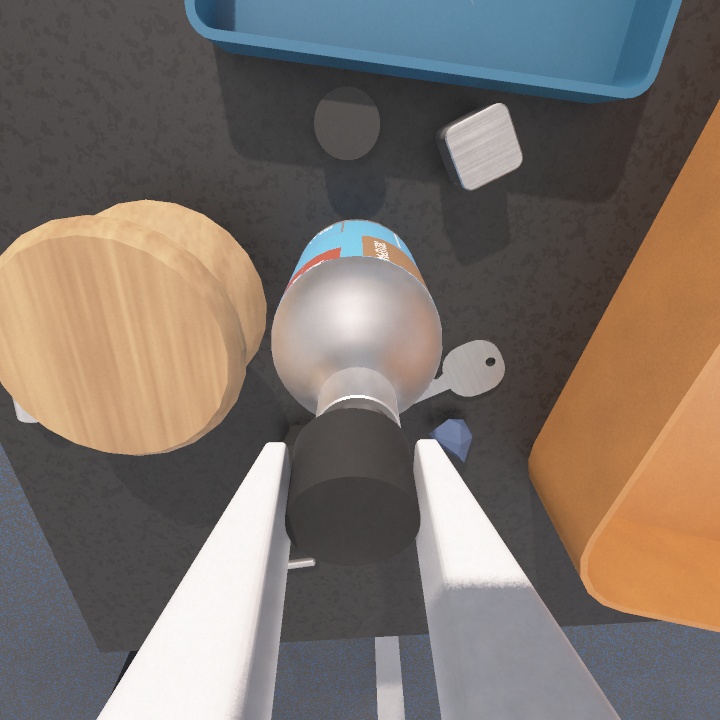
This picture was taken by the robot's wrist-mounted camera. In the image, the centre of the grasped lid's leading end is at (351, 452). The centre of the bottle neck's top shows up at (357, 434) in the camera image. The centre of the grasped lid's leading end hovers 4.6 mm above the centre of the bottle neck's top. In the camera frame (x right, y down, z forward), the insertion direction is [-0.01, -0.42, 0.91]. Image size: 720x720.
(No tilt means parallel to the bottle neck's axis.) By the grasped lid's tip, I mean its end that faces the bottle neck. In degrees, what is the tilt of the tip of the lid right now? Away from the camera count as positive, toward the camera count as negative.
-7.5°

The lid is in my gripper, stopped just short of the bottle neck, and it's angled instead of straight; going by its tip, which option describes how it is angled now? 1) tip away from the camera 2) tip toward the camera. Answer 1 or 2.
2

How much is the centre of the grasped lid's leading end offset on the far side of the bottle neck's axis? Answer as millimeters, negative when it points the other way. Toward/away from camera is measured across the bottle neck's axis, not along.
1

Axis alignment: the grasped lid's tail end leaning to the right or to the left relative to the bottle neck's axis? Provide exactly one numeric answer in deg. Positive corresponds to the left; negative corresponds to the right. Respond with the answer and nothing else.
-1.1

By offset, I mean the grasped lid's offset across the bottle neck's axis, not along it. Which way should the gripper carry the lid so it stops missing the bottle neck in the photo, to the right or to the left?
It should carry it to the right.

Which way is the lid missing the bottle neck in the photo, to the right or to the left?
It's missing it to the left.

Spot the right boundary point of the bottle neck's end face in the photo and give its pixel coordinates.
(401, 434)

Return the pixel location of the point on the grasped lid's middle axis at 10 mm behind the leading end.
(352, 497)

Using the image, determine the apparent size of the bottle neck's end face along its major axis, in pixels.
87

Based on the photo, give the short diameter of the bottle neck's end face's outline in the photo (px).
73

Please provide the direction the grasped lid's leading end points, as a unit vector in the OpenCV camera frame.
[-0.03, -0.54, 0.84]

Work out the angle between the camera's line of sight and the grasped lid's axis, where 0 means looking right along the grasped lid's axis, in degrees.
43.6

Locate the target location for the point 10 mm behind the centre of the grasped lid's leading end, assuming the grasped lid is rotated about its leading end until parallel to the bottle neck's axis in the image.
(351, 491)

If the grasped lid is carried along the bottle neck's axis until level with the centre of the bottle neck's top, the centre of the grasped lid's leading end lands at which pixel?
(351, 436)
